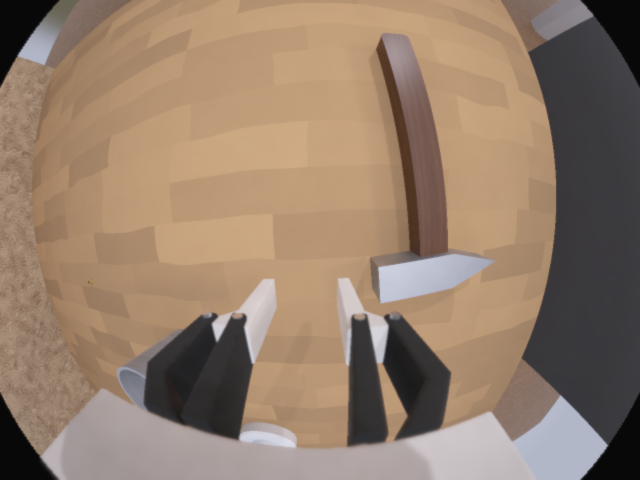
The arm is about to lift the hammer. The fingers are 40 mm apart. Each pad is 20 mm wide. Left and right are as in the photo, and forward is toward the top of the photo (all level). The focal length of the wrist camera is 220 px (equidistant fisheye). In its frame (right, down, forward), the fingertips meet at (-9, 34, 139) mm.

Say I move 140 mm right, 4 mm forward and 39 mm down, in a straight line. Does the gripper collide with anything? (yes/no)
yes

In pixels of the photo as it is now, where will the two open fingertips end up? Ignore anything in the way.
(443, 266) and (475, 263)

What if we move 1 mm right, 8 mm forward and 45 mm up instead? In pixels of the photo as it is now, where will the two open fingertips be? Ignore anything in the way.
(259, 316) and (347, 316)

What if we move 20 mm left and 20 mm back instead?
(249, 317) and (306, 319)
